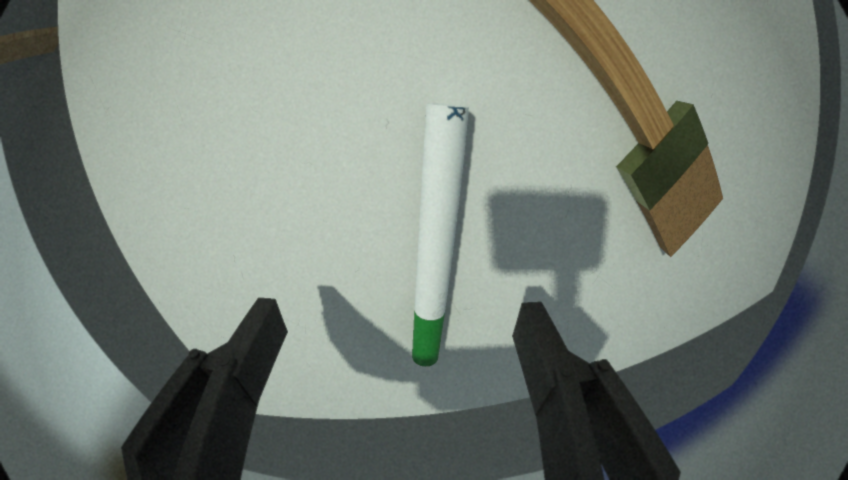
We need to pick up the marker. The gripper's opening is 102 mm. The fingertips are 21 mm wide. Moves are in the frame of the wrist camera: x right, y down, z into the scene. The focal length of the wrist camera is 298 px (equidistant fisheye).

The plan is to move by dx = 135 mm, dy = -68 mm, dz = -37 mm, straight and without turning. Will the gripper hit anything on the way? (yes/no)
no
